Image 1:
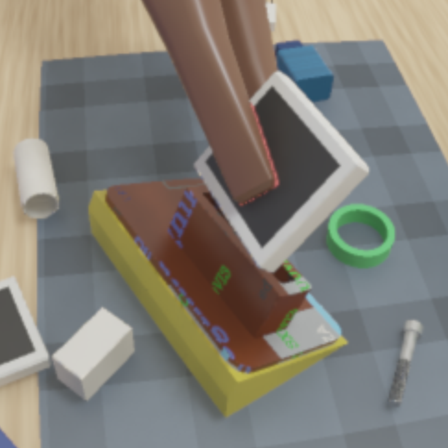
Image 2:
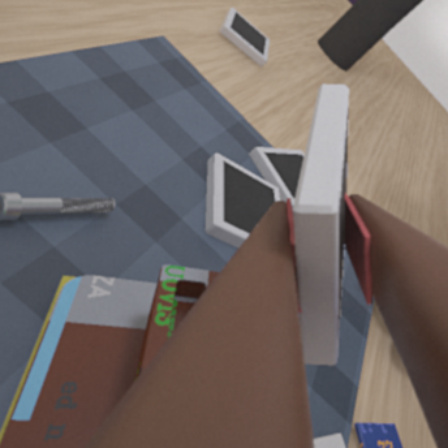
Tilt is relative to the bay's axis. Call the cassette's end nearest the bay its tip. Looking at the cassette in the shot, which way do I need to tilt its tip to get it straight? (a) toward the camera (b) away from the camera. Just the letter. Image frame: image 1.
b
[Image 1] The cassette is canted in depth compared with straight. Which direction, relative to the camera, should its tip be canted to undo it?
Away from the camera
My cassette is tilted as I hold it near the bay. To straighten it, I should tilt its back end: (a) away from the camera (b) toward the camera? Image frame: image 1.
b
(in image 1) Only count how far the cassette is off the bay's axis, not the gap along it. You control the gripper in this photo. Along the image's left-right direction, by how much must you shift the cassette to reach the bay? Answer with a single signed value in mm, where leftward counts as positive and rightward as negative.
-9.2 mm
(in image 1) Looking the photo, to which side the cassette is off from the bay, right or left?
Left
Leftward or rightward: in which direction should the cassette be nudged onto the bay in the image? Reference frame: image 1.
Rightward
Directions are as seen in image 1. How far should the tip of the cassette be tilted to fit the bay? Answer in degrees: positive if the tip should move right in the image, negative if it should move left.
+15.1°
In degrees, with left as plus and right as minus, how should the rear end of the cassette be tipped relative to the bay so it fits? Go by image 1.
+15.1°
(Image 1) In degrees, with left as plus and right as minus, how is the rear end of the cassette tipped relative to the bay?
-15.1°
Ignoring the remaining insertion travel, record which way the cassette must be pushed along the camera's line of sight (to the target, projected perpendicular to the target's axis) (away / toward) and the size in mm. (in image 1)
Away, 35.4 mm
